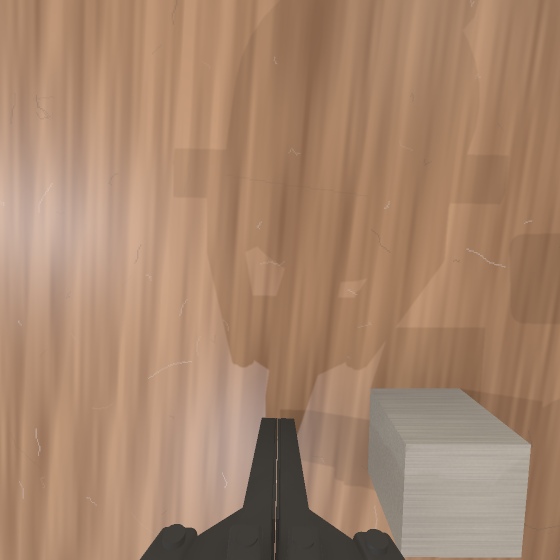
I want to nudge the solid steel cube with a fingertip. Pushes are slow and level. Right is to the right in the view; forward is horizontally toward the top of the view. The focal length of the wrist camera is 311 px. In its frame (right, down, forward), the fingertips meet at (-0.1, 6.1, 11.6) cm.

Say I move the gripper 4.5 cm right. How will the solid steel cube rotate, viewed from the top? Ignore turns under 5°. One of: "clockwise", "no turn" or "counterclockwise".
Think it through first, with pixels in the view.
The push goes from (277, 442) to (398, 444).
In the view, it goes mostly right.
The center of mass is at (434, 460). Projected to the push's height, it's at (422, 443).
The push's line passes through the center of mass.
Pushing right, through the center of mass, slides it with almost no turn.
Answer: no turn

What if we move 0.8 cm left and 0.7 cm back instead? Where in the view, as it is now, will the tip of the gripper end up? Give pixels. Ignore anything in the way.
(256, 461)

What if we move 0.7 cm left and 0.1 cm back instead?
(259, 444)
